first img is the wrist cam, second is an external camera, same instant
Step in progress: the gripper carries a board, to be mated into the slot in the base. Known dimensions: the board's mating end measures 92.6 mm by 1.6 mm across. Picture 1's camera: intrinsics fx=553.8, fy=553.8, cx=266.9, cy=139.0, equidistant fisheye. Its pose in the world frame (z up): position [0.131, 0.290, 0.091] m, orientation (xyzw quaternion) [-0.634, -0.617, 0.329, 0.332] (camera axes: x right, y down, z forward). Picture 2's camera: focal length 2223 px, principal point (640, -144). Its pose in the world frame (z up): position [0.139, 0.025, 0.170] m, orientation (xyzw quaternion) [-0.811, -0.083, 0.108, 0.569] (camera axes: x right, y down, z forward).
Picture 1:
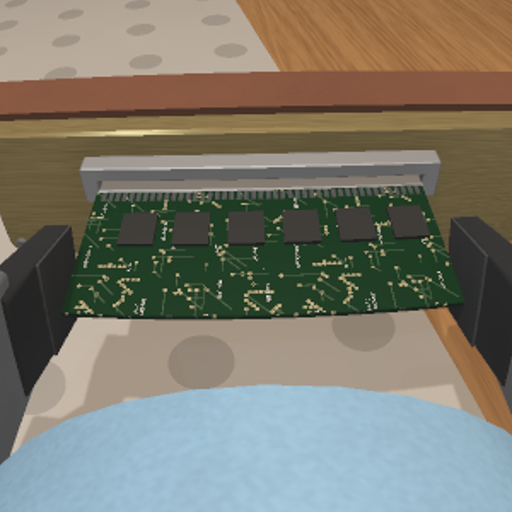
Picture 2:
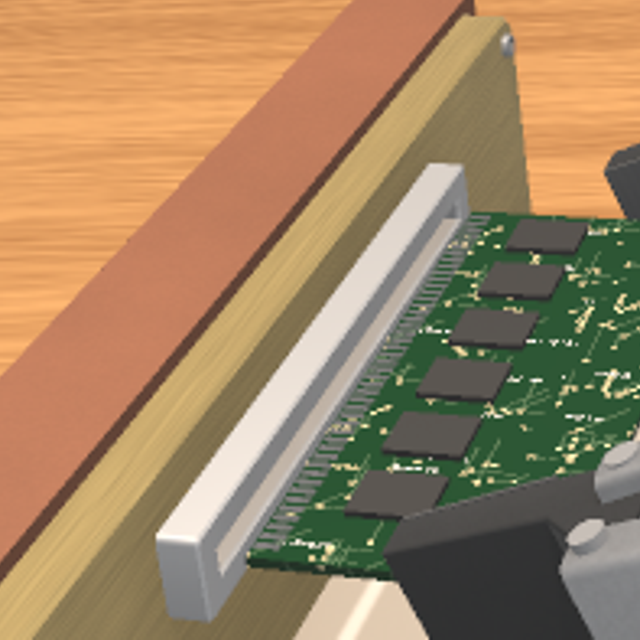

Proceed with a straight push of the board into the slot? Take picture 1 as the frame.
Yes. It's lined up and straight, so guide it straight in.
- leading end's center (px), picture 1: (259, 191)
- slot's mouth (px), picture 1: (260, 184)
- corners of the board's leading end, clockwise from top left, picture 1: (104, 192), (414, 184), (413, 188), (106, 196)
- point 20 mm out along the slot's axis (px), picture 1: (261, 234)
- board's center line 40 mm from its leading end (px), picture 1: (263, 305)
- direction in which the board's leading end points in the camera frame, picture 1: [-0.03, -0.56, 0.83]
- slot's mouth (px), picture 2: (355, 363)
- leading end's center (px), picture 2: (372, 366)
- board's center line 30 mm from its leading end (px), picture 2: (565, 381)
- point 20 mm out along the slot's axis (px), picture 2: (481, 372)
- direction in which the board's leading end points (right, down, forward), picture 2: [-0.96, -0.01, 0.26]
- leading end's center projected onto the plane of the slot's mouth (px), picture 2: (354, 365)
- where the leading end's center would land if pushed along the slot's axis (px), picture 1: (259, 185)

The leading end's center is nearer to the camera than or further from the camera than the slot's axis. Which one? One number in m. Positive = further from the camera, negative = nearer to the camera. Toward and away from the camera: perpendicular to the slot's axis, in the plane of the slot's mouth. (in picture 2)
0.000
